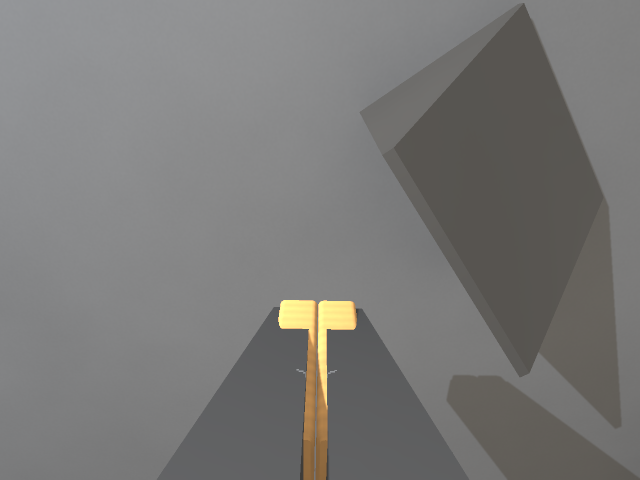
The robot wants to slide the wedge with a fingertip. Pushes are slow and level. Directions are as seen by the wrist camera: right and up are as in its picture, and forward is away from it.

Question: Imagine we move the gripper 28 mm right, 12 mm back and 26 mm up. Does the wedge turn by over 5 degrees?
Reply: Yes

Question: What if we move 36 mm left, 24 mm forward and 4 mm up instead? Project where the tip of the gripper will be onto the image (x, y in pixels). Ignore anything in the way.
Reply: (175, 289)

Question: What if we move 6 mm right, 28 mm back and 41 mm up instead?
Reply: (362, 47)

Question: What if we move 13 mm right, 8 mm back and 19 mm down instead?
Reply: (388, 436)

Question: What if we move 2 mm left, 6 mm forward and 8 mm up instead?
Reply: (308, 276)

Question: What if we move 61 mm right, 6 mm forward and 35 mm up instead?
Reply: (605, 148)

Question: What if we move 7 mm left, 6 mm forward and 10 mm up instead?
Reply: (282, 266)
